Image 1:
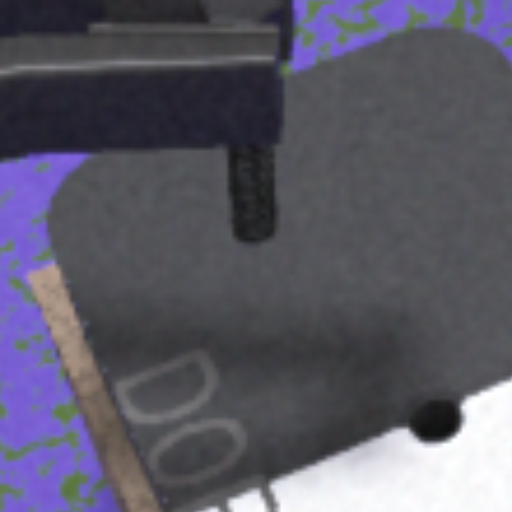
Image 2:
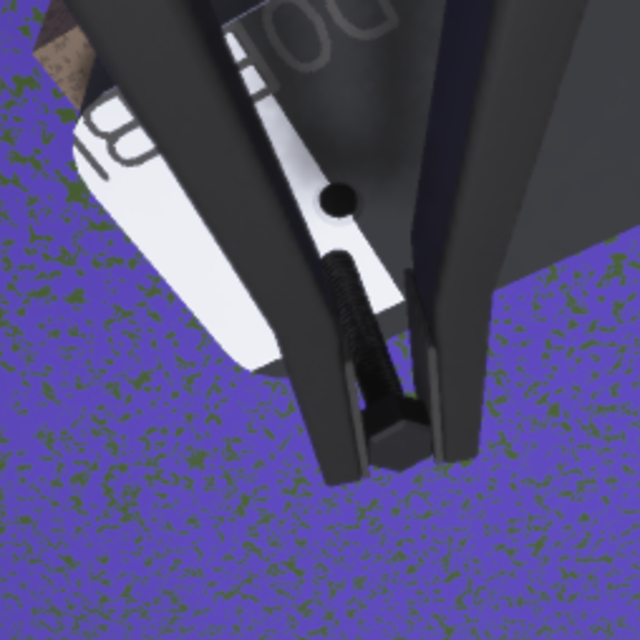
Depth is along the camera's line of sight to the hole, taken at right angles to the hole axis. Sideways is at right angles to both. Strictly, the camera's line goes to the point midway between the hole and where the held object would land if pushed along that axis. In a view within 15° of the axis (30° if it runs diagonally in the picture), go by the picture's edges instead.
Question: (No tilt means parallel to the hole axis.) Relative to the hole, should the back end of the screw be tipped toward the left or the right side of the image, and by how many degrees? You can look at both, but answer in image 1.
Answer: Toward the left side, 10 degrees

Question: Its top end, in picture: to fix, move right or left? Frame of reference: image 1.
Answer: left

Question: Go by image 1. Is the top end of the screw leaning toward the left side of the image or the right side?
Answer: Right side

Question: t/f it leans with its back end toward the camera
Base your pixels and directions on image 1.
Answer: false

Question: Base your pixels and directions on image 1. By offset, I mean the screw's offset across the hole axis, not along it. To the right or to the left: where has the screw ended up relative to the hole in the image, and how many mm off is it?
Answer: To the left, 13.1 mm
